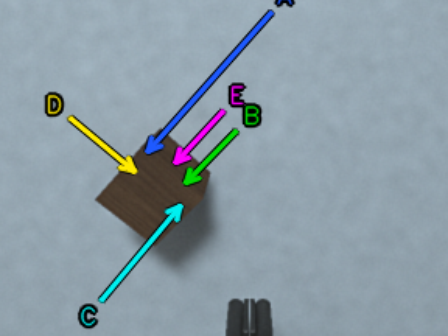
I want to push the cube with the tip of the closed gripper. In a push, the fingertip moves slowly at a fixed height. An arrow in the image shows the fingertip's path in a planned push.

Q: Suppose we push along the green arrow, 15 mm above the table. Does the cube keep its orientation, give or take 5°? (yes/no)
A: no
